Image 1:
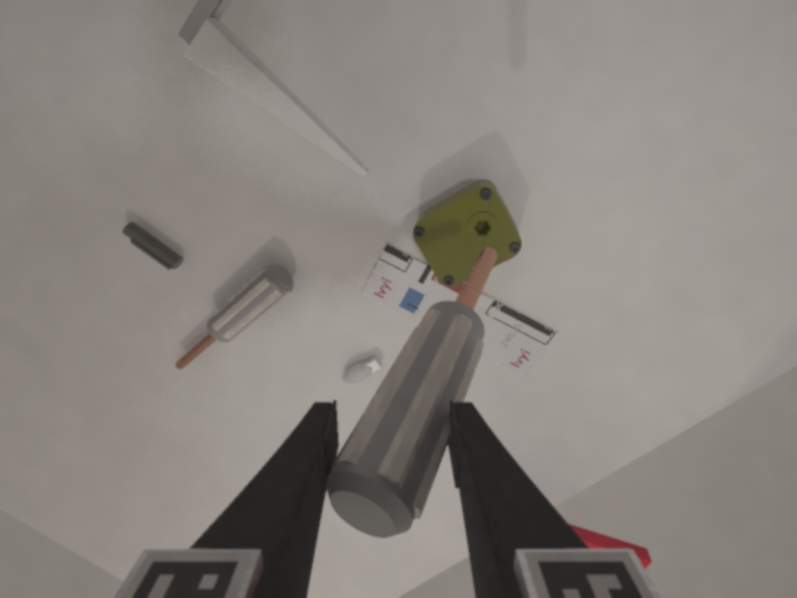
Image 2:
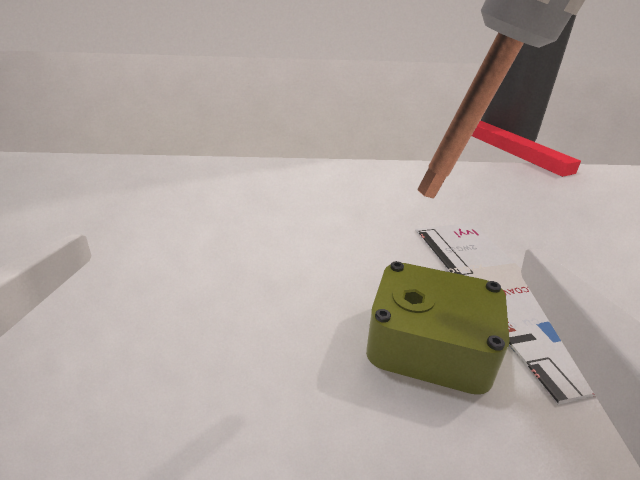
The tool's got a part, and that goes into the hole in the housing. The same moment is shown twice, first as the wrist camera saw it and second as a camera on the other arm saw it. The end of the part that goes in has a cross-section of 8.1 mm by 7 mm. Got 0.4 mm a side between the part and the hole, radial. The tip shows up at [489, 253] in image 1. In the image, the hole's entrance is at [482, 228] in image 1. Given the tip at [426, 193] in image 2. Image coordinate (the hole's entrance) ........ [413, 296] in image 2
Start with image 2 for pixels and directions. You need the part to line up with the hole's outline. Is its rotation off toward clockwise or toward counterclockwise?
It's off toward clockwise.

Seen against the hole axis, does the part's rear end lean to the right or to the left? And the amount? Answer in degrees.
16 deg right

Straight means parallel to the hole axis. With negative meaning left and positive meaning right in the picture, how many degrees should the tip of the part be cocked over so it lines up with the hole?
16°
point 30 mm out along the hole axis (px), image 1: [483, 244]
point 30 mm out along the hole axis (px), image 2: [425, 239]
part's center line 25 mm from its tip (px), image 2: [459, 132]
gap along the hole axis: 50.6 mm
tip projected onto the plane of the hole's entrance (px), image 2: [407, 295]
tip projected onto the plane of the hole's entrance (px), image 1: [486, 224]
